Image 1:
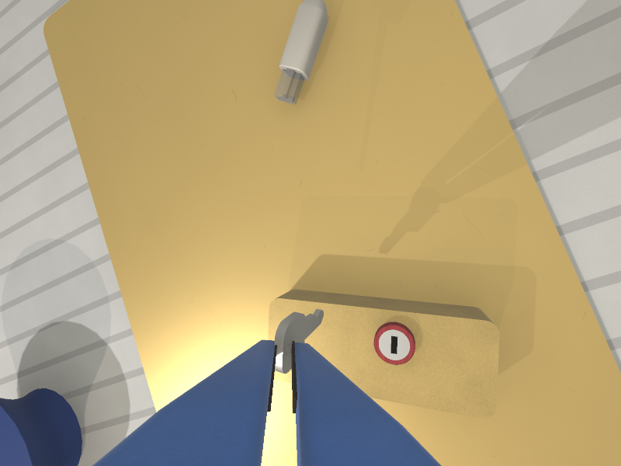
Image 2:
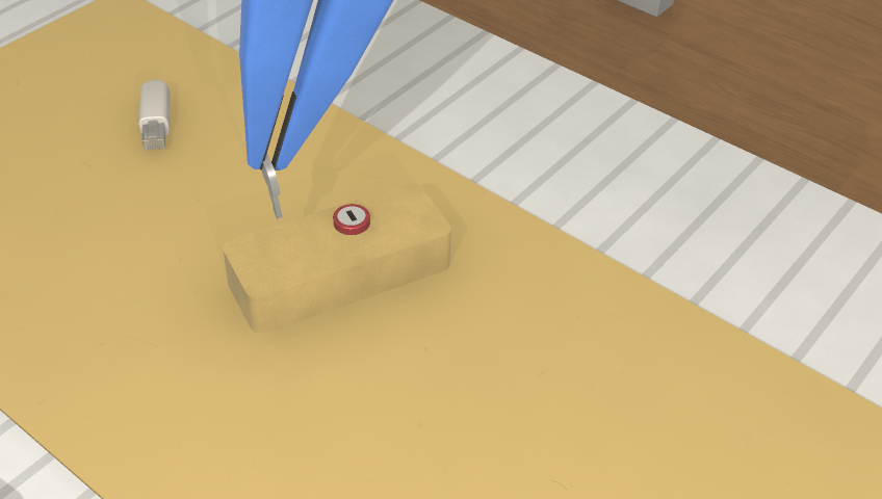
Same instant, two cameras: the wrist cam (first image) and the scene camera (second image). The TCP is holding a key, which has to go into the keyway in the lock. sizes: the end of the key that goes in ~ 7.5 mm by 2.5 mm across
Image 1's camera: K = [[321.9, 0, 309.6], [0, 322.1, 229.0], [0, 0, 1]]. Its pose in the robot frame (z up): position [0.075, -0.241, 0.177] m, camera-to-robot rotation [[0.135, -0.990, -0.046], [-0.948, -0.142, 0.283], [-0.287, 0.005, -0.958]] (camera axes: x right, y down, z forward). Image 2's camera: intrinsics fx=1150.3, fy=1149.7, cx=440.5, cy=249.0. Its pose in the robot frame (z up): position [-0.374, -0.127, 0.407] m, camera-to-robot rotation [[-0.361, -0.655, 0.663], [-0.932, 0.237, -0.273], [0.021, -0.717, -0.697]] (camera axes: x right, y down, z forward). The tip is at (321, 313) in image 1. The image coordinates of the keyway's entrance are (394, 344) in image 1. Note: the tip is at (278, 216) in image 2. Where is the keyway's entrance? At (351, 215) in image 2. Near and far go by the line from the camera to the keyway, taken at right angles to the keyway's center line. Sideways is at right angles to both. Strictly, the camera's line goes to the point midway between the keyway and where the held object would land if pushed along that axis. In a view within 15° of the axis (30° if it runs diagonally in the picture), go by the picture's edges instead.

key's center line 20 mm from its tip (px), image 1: (303, 329)
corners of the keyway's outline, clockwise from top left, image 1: (391, 335), (397, 336), (396, 354), (390, 353)
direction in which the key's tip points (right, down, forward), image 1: [0.39, -0.10, 0.91]
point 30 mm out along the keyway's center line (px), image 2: (349, 168)
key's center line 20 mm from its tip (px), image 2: (272, 189)
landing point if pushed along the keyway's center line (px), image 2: (279, 221)
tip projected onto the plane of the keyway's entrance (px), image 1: (322, 311)

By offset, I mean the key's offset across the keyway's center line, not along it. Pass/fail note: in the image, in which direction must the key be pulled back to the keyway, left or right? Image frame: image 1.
Right

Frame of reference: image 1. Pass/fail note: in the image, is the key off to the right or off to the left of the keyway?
Off to the left

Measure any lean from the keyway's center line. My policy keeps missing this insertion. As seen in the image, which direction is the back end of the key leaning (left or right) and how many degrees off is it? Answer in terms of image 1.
Left, 3.7 degrees

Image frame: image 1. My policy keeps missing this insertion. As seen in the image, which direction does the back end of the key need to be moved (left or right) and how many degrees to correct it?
Right, 3.7 degrees

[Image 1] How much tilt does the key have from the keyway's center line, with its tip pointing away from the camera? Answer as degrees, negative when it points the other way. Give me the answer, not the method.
-7.5

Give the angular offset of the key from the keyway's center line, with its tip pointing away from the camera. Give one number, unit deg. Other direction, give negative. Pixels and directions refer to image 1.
-7.5
